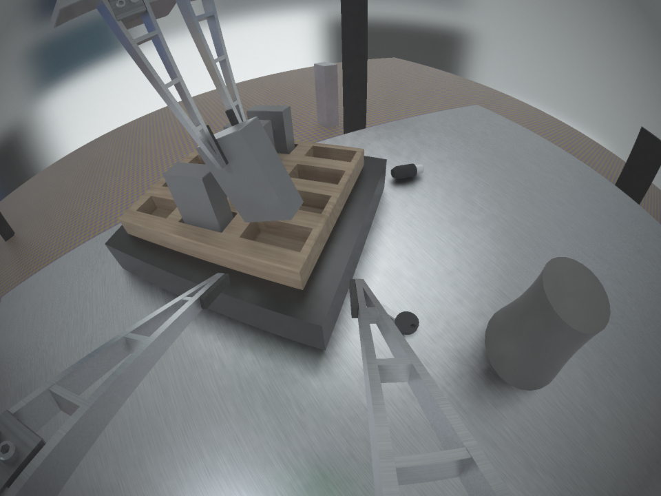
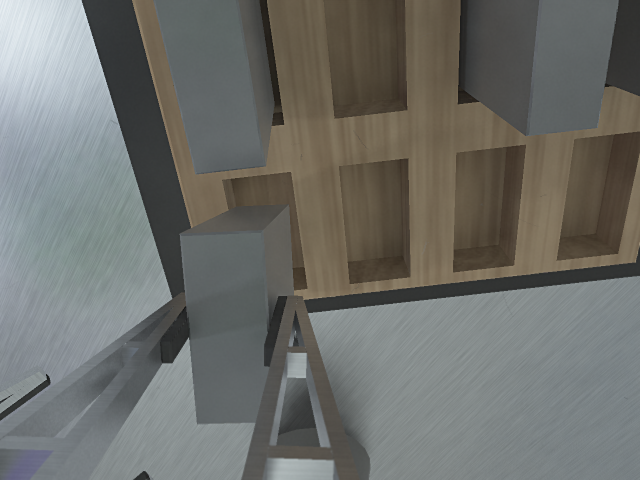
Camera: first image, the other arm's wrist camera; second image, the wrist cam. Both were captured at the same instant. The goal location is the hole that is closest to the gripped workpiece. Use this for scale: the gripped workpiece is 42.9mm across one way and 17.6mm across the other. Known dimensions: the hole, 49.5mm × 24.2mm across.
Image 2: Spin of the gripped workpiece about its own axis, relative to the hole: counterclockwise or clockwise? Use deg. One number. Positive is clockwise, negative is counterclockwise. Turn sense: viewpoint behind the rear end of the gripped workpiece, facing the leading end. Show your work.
Across its leading end, its midline runs from (242, 269) to (291, 267)
Matched to the hole, that would run from (242, 270) to (291, 265)
So it's rolled about 4° clockwise
Final answer: 4
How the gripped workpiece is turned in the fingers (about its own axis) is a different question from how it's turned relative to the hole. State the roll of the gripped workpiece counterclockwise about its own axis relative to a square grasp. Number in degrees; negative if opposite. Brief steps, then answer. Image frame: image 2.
Across its leading end, its midline runs from (242, 269) to (291, 267)
Square in the fingers, that would run from (242, 267) to (291, 268)
So it's rolled about 4° counterclockwise
Final answer: 4
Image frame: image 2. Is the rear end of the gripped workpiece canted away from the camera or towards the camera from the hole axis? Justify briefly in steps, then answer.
Leading end at (266, 268)
50 mm back along its center line: (240, 311)
If it were straight, that would be at (257, 373)
The difference has a component of 51.6 px towards the camera
At about 3.14 px/mm, that's 51.6 / 3.14 = 16.4 mm
Its rear end leans asin(16.4 / 50) = 19° that way, so its leading end points away from the camera
Final answer: Towards
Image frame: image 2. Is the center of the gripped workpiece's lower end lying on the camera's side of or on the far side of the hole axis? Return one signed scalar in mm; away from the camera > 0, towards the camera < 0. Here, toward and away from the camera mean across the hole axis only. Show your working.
Image 2: leading end at (266, 268), hole at (267, 237)
Image 1: leading end at (273, 213), hole at (275, 232)
Let g be the gap along the axis, d the offset away from image 2's camera, and s the offset to the right in image 2
s ≈ 0.8 mm
In image 2 it looks 10.3 mm out along the axis: 0.48 g + 0.88 d = 10.3
In image 1 it looks 13.4 mm out along the axis: 0.74 g - 0.51 d + 0.44 s = 13.4
Solving: g = 18.7 mm, d = 1.5 mm
Final answer: 1.5
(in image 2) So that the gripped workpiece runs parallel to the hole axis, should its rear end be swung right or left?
Right
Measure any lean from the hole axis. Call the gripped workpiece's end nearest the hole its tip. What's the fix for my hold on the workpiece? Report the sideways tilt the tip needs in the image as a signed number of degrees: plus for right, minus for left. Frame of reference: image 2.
-6°
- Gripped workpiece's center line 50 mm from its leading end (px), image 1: (235, 151)
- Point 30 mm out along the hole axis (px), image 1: (268, 200)
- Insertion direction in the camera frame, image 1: [0.03, 0.68, 0.73]
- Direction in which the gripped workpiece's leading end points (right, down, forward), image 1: [0.37, 0.69, 0.62]
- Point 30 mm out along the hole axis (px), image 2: (263, 282)
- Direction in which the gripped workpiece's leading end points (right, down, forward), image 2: [0.02, -0.16, 0.99]
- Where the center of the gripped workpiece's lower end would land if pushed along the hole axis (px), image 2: (269, 241)
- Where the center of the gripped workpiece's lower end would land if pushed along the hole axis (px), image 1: (277, 232)
